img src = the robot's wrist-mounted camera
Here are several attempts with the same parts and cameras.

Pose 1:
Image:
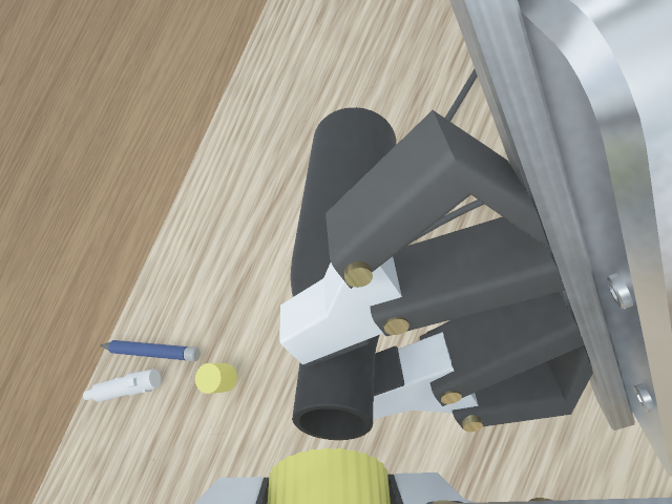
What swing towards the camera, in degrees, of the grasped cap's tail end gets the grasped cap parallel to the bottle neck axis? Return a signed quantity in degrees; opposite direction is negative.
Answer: -6
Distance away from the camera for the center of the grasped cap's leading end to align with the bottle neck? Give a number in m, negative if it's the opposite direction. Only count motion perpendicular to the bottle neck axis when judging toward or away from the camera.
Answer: -0.0045
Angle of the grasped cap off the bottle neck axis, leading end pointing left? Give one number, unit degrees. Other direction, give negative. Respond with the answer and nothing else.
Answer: +5
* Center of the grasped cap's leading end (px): (328, 477)
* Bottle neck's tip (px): (332, 424)
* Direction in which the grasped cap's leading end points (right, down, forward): [-0.03, -0.66, 0.75]
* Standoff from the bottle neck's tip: 0.0088 m

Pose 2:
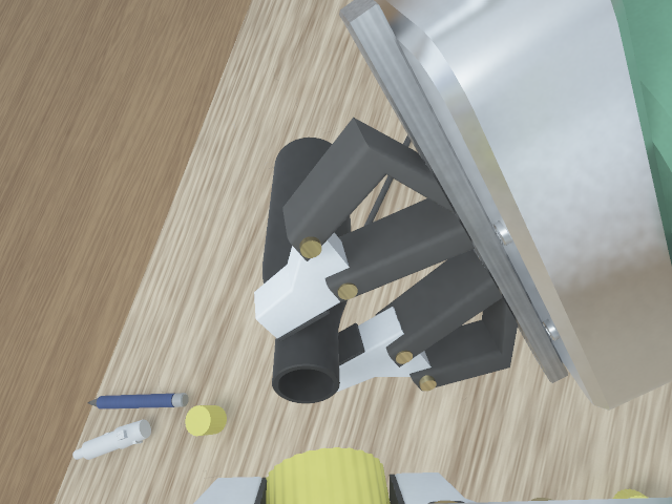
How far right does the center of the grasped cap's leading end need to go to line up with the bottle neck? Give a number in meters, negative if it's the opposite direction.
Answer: -0.0043
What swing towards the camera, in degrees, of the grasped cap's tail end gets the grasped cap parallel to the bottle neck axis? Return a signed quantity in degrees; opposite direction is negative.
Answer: 0
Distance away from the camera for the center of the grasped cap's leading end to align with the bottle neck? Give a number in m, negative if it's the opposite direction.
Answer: +0.0060
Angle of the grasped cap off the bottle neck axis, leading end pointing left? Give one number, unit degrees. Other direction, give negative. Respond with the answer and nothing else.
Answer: +5
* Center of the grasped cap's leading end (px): (325, 477)
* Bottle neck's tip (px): (305, 385)
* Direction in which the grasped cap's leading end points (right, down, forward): [-0.11, -0.65, 0.75]
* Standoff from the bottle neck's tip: 0.0250 m

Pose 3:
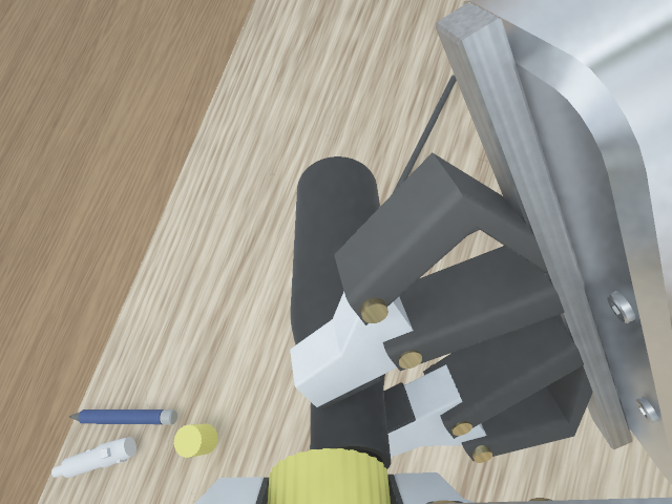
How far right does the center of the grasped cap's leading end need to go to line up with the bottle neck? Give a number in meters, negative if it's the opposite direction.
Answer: +0.0044
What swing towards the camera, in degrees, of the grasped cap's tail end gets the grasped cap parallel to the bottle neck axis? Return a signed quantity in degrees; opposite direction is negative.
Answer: 0
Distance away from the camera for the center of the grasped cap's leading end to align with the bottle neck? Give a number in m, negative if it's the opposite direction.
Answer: +0.0008
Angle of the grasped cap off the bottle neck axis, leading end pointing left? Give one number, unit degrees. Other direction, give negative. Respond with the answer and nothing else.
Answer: 0
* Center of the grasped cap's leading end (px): (328, 477)
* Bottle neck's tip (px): (350, 465)
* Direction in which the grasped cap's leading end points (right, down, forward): [-0.03, -0.66, 0.75]
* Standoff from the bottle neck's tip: 0.0026 m

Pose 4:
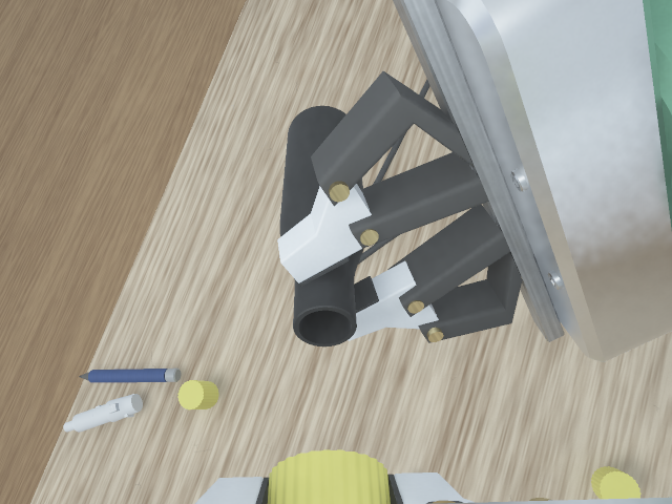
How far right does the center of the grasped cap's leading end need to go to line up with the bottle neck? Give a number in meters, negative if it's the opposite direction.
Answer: -0.0004
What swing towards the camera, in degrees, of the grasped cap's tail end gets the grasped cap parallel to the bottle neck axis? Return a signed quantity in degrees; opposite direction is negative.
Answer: +1
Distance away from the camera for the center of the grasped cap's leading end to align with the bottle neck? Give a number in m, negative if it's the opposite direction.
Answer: +0.0019
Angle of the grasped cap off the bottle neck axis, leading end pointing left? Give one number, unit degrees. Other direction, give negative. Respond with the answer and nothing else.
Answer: 0
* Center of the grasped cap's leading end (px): (328, 477)
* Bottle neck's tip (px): (324, 327)
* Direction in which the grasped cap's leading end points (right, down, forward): [-0.03, -0.68, 0.73]
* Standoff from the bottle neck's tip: 0.0391 m

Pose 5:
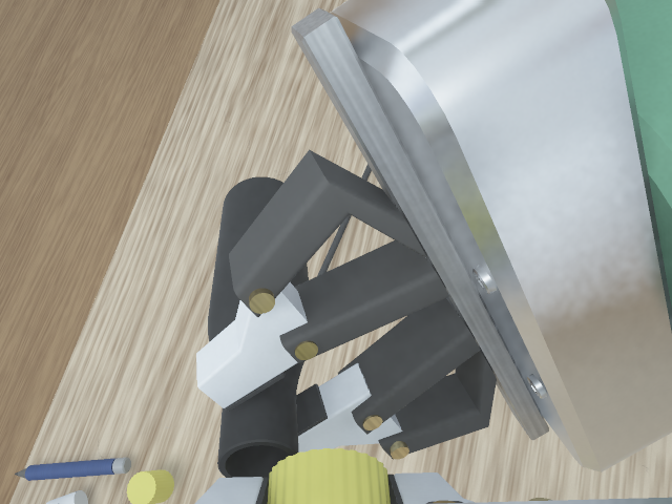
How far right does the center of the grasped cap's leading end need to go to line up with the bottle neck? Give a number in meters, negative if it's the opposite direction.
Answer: -0.0137
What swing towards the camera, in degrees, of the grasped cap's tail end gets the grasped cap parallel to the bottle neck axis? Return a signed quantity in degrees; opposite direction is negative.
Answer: +5
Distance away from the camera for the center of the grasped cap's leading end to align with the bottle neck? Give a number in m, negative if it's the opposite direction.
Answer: +0.0013
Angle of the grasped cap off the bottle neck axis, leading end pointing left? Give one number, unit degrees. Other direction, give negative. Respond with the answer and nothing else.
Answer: -5
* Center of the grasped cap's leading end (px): (328, 477)
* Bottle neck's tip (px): (258, 464)
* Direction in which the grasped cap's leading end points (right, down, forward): [-0.03, -0.66, 0.75]
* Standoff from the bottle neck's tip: 0.0047 m

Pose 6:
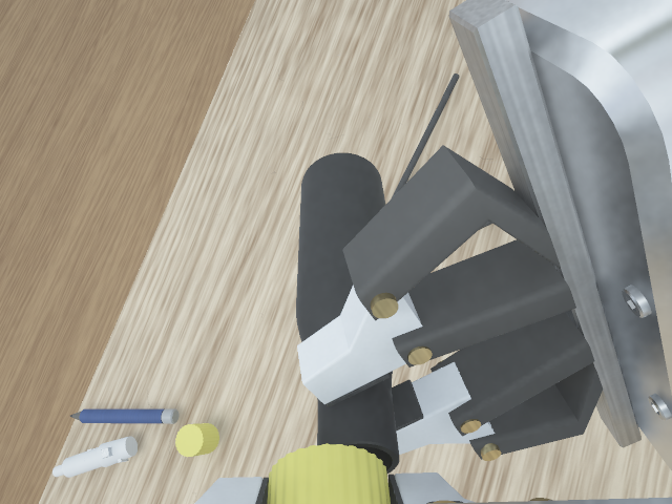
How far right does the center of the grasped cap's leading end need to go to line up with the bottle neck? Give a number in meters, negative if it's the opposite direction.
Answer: +0.0061
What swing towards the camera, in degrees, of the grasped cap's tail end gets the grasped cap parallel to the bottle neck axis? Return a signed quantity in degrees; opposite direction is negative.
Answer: -4
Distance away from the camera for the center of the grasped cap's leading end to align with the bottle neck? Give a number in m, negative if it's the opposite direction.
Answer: -0.0010
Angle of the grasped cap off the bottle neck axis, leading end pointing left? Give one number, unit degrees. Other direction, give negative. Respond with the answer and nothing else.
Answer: +1
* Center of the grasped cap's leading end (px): (328, 477)
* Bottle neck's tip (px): (358, 463)
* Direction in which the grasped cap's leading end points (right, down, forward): [-0.04, -0.60, 0.80]
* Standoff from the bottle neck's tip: 0.0021 m

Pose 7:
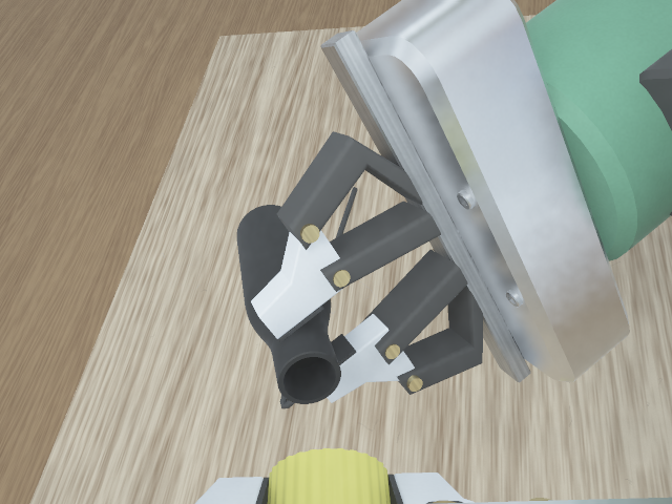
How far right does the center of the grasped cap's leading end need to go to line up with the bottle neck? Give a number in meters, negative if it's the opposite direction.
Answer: +0.0016
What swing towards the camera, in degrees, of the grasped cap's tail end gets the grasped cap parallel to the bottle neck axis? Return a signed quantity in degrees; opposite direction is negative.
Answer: +15
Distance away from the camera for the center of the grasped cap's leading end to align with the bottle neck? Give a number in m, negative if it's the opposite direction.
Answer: +0.0011
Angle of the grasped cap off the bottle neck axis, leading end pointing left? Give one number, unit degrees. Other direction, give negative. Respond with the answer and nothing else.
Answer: -14
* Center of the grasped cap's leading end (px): (328, 477)
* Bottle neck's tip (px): (309, 379)
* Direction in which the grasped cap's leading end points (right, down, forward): [-0.03, -0.66, 0.75]
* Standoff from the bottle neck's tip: 0.0313 m

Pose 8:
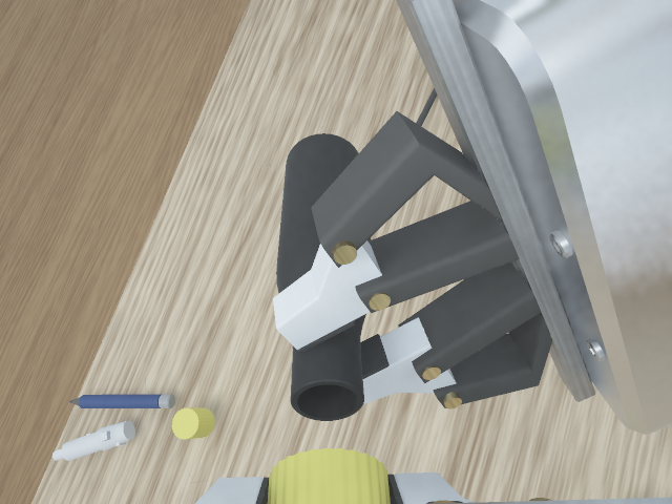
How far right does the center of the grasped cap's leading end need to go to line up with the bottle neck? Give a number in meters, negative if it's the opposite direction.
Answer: 0.0000
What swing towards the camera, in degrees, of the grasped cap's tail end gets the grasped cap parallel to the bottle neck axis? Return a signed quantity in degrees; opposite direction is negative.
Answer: 0
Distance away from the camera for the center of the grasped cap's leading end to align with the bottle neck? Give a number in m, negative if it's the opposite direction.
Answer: 0.0000
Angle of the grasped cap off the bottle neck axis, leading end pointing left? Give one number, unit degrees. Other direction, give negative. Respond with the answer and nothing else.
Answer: 0
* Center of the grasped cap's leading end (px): (328, 477)
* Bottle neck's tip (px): (327, 402)
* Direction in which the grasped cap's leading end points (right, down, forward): [-0.03, -0.66, 0.75]
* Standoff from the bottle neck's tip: 0.0167 m
